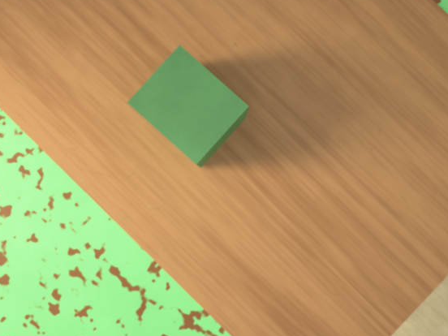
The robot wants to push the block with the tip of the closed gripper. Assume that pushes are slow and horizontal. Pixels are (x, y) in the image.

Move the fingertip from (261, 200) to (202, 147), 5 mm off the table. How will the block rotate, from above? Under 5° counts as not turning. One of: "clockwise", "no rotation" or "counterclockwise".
clockwise
